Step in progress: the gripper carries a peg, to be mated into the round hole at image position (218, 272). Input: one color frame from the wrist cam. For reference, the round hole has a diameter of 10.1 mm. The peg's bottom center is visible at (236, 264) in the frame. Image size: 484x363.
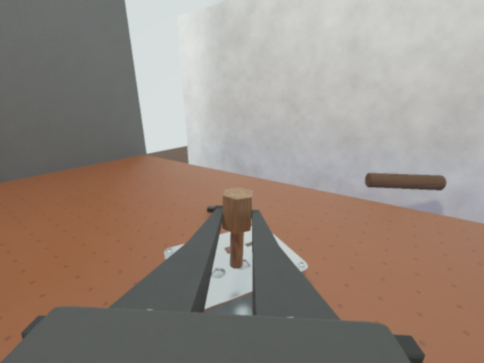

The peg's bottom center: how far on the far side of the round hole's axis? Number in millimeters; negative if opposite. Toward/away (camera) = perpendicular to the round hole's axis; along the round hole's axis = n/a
-11.1
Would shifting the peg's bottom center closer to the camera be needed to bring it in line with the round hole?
no
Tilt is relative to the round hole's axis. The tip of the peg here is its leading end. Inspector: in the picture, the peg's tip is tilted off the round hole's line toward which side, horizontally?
Left
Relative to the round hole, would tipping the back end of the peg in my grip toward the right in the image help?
No
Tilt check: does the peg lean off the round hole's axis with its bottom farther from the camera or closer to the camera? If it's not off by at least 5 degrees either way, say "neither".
neither
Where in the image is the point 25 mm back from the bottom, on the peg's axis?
(237, 234)
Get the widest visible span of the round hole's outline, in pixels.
13
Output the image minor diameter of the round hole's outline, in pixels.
9
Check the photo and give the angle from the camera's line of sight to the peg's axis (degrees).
51
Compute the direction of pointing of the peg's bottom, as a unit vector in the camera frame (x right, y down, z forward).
[-0.03, 0.95, 0.31]
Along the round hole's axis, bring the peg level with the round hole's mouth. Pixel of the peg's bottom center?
(236, 282)
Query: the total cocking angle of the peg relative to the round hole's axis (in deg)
2
